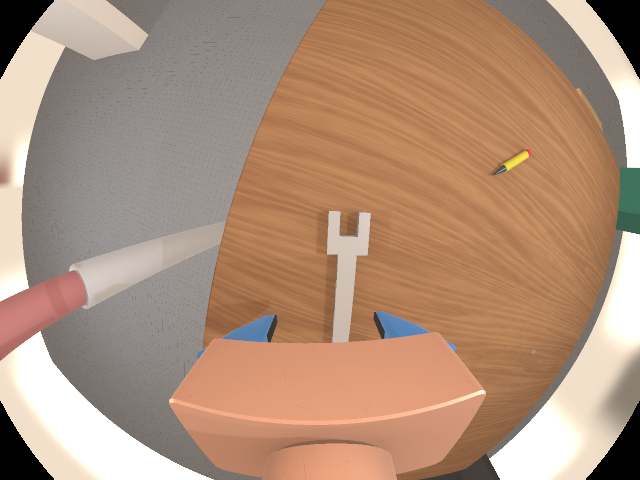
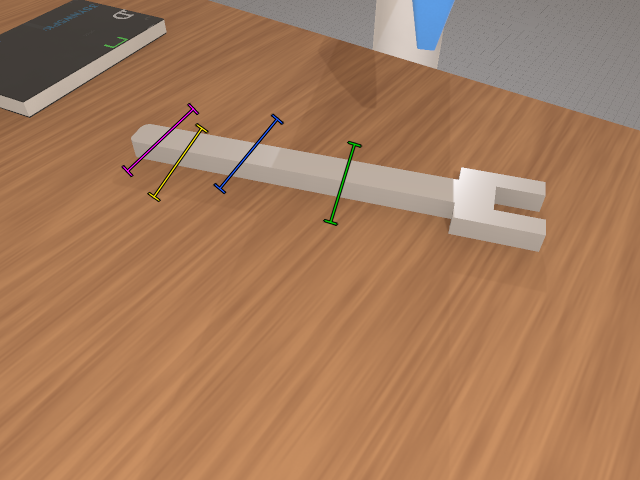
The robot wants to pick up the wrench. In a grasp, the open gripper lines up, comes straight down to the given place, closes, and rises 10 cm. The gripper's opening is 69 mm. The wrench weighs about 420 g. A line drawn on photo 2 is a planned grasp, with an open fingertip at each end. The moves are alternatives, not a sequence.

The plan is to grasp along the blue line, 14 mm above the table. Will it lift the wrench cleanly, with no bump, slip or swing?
No.

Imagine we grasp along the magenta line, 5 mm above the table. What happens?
It swings in the fingers, since they grip too far from its center of mass.
